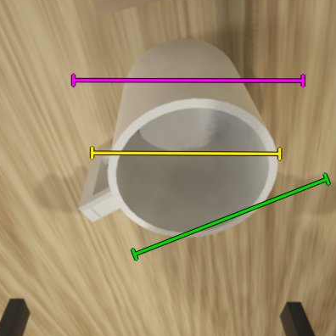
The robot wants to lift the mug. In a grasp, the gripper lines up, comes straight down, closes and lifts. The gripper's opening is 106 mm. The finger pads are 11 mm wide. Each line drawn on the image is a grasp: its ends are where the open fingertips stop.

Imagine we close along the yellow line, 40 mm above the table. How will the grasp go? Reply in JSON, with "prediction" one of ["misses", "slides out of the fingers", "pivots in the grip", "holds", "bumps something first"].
{"prediction": "holds"}
